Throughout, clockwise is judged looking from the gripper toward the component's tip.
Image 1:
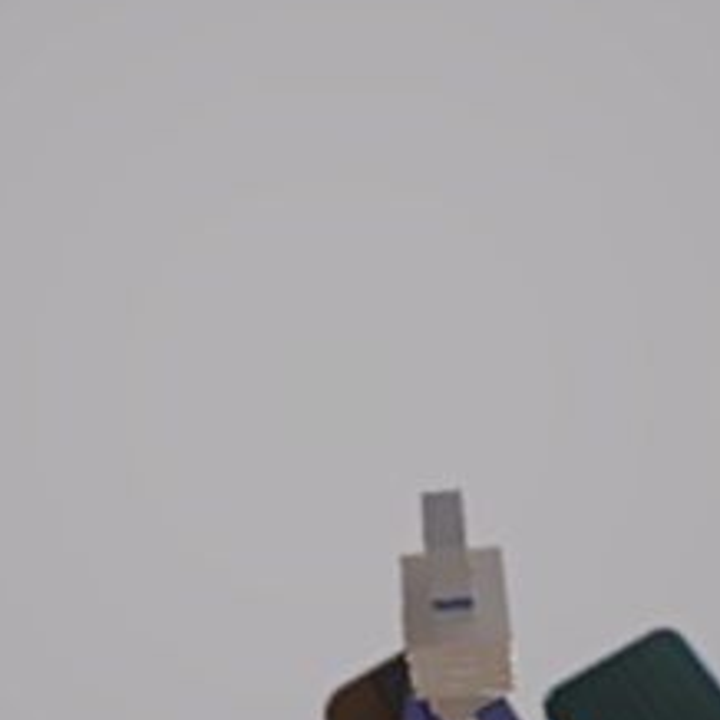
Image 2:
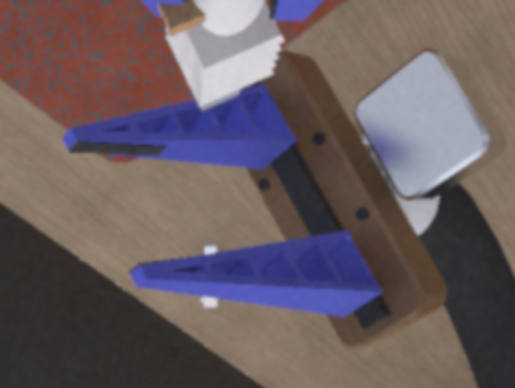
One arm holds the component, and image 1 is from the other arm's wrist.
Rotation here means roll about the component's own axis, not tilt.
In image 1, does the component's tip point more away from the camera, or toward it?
Toward
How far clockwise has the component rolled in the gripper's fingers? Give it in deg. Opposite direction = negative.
-27
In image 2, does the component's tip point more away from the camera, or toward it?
Away
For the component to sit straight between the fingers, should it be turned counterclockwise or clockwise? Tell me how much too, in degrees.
27° clockwise
